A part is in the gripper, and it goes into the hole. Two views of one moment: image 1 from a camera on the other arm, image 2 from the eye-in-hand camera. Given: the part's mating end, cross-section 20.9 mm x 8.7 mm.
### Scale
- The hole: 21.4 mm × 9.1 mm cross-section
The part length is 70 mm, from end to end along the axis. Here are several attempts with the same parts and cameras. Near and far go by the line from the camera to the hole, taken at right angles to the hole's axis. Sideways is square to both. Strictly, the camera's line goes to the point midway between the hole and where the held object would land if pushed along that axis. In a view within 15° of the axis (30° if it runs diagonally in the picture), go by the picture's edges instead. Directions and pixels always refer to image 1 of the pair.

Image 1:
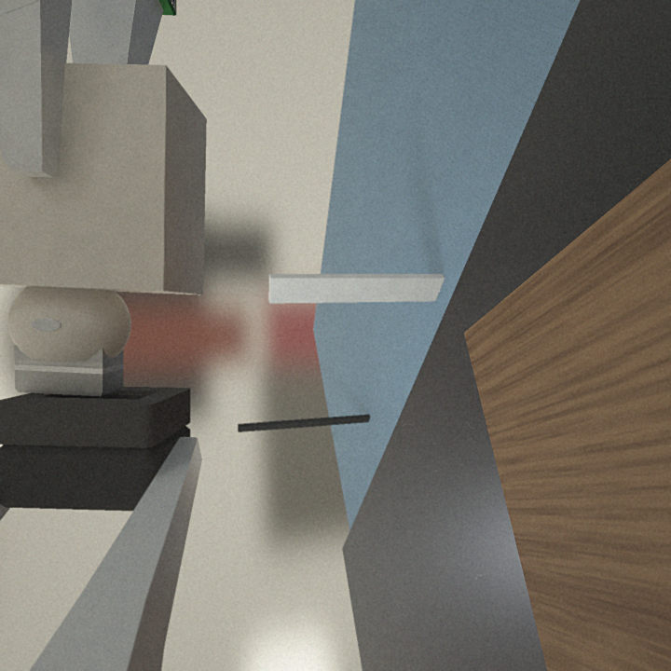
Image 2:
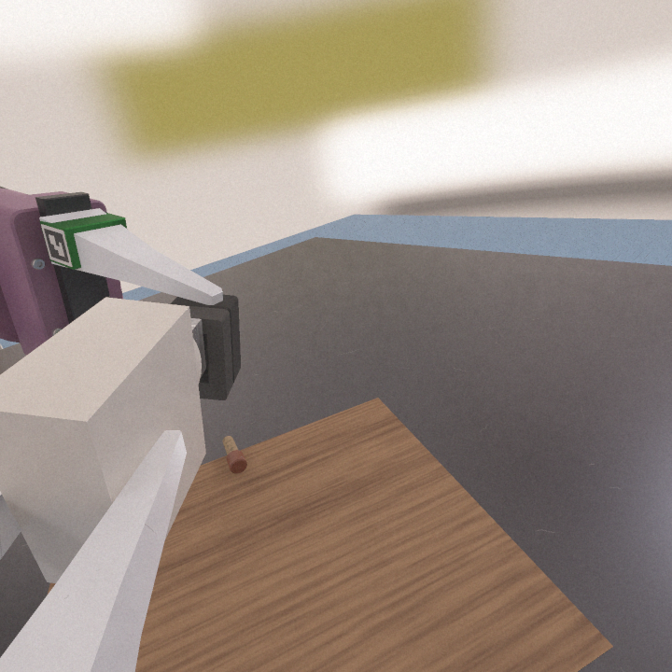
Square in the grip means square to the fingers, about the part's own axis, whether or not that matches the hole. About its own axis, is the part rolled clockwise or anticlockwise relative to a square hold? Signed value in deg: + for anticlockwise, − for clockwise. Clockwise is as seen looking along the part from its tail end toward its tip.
-5
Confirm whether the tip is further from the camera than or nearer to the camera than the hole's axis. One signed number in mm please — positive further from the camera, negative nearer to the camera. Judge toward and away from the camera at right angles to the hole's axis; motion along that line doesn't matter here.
4.9
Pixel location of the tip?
[71, 390]
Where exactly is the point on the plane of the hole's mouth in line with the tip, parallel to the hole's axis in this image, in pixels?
[71, 393]
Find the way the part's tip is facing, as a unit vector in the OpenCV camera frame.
[-0.04, 1.00, 0.07]

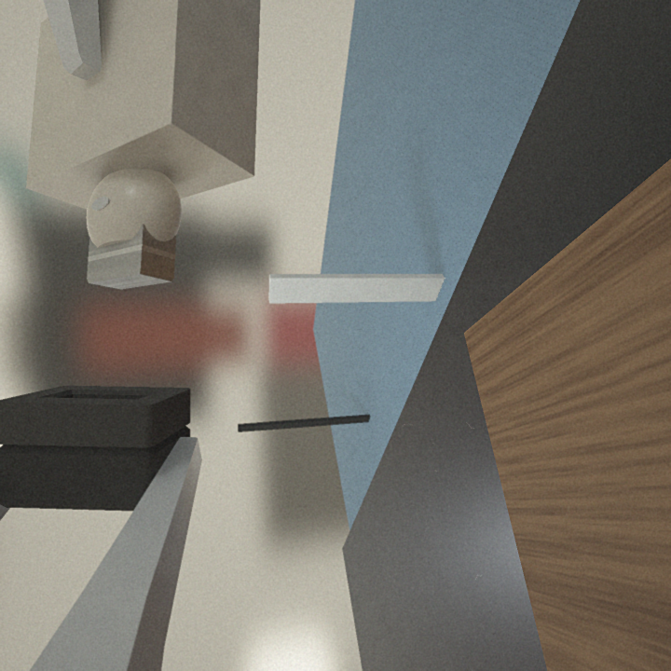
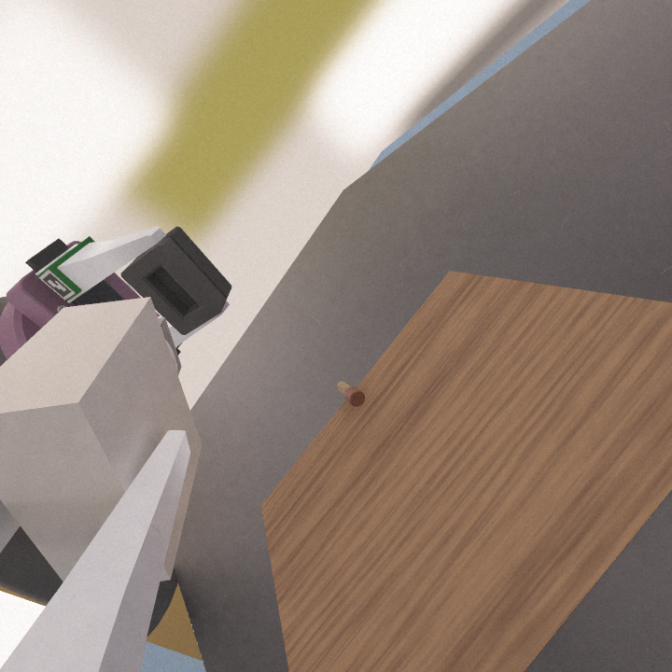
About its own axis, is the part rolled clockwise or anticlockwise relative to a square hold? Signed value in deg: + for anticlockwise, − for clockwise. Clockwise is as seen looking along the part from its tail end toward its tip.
4
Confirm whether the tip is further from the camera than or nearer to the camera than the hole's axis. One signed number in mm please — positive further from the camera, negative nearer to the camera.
-3.7
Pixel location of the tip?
[129, 282]
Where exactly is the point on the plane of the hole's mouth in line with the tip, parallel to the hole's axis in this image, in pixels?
[129, 394]
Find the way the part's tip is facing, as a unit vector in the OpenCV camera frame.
[-0.01, 1.00, -0.09]

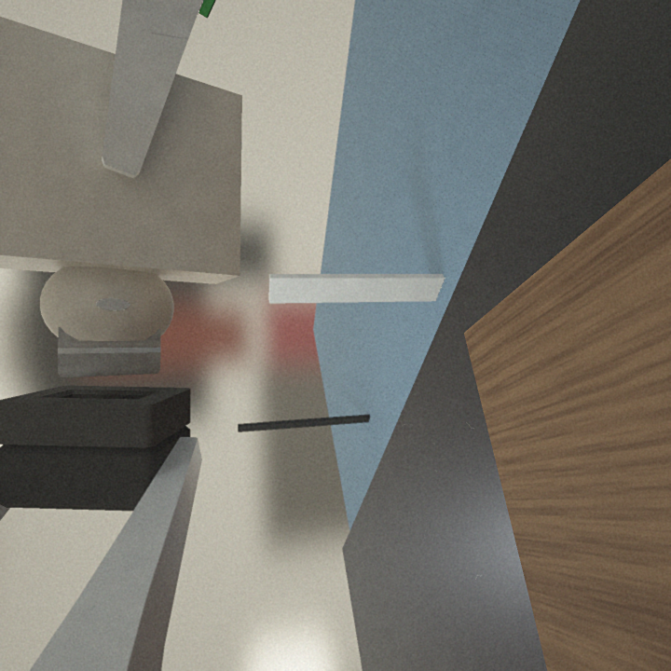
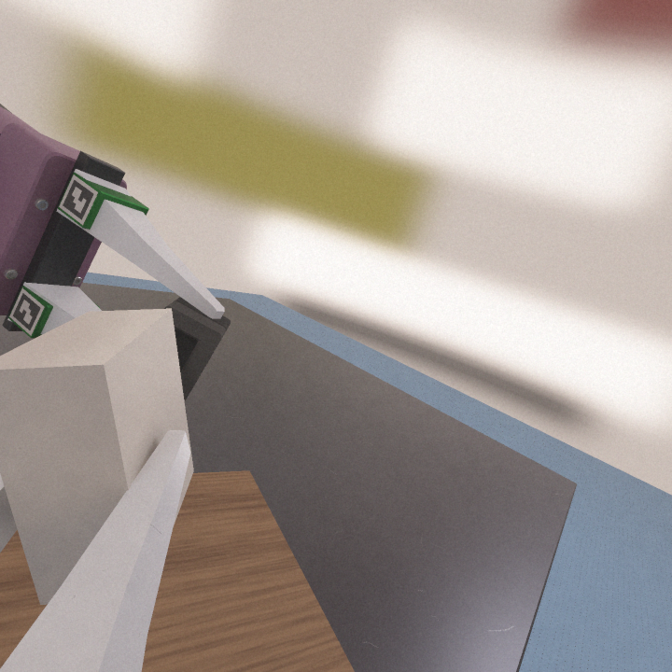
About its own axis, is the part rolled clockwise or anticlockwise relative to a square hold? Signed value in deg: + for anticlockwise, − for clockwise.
1
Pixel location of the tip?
[111, 373]
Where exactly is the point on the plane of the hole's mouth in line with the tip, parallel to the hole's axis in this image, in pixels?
[111, 394]
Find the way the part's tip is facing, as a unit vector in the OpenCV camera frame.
[-0.02, 1.00, 0.01]
